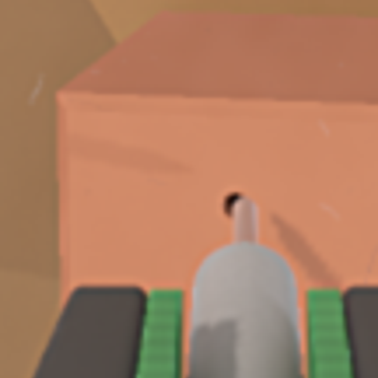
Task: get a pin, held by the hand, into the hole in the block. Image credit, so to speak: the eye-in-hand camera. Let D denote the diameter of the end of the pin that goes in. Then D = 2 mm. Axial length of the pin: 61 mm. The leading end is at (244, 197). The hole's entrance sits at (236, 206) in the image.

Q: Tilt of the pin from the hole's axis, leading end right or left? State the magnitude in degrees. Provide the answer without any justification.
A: 11° left
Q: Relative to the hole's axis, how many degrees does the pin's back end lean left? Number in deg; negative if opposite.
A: -11
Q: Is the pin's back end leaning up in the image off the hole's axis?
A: No
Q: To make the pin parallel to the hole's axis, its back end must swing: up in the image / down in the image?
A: Up
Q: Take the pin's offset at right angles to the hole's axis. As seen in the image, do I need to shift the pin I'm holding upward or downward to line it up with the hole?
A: downward
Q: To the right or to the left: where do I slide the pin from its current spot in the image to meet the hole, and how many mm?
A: To the left, 1.5 mm
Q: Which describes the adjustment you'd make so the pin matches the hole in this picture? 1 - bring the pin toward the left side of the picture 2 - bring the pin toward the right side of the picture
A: 1
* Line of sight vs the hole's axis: 21°
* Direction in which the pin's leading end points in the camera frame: [0.00, -0.15, 0.99]
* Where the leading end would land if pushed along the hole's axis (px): (253, 183)
